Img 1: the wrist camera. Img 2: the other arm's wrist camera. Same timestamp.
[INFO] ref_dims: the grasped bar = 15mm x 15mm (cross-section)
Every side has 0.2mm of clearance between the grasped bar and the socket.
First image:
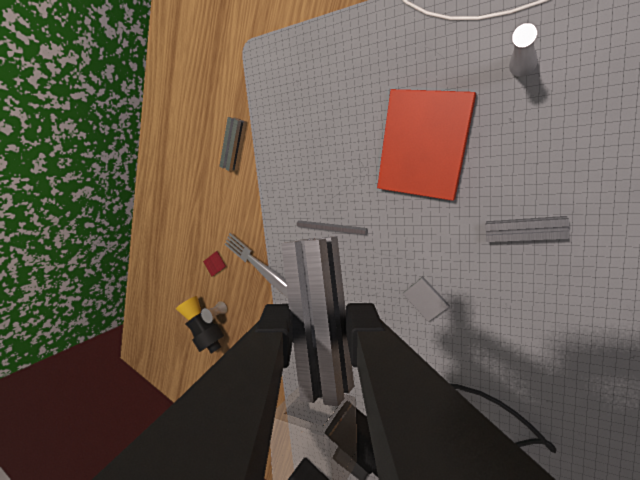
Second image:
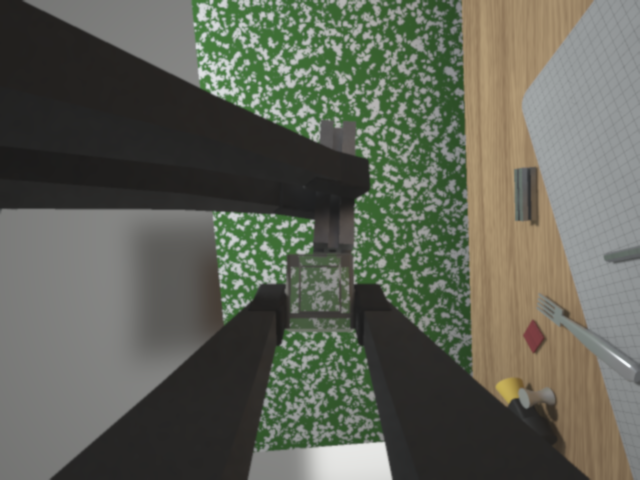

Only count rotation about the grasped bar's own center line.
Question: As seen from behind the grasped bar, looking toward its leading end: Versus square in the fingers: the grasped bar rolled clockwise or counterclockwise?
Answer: Clockwise

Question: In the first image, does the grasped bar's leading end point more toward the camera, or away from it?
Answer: Away

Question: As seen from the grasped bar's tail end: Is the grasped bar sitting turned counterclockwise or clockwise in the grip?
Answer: Clockwise

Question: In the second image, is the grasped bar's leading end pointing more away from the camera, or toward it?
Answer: Toward

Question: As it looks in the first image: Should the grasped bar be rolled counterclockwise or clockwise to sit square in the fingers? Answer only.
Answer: Counterclockwise

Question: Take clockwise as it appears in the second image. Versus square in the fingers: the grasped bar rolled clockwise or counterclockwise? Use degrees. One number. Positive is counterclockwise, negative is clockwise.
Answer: +28
